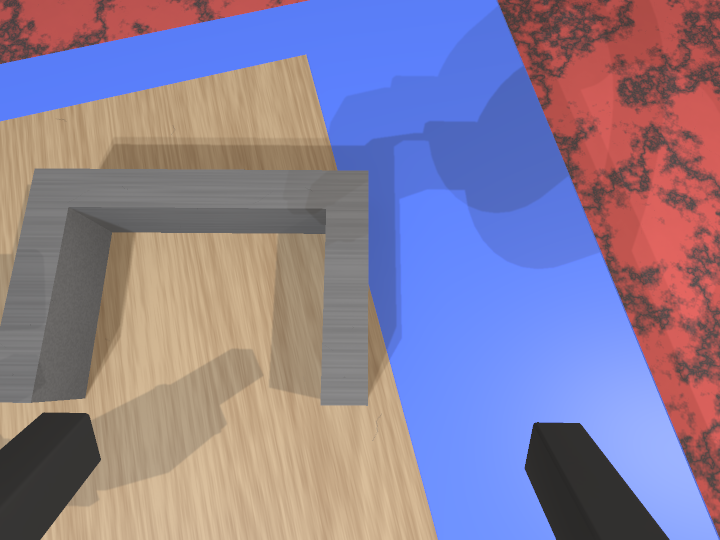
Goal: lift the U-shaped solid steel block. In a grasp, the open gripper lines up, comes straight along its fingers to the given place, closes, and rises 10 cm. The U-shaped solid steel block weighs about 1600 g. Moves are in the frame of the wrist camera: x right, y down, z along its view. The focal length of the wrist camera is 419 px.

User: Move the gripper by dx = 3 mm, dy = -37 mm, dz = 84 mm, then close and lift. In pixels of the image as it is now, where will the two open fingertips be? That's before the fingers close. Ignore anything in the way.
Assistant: [231, 264] and [452, 267]

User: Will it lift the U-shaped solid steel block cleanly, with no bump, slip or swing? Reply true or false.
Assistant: false
